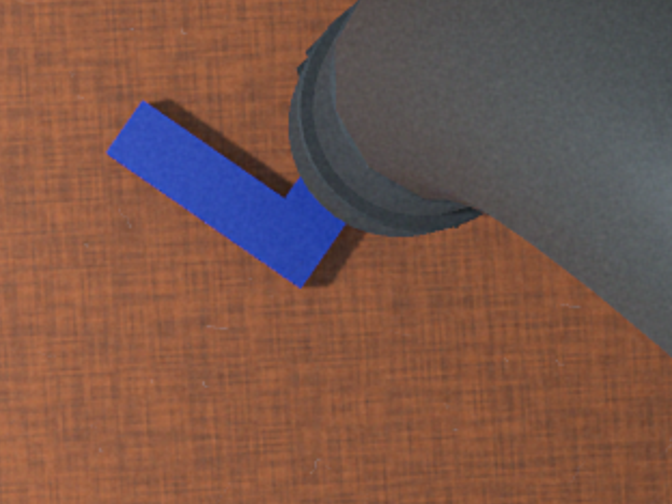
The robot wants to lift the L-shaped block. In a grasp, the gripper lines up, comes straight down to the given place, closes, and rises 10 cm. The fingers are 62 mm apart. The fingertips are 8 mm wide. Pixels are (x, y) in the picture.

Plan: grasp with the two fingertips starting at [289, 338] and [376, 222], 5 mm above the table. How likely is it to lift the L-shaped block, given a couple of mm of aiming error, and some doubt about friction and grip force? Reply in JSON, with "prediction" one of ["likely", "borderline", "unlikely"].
{"prediction": "unlikely"}
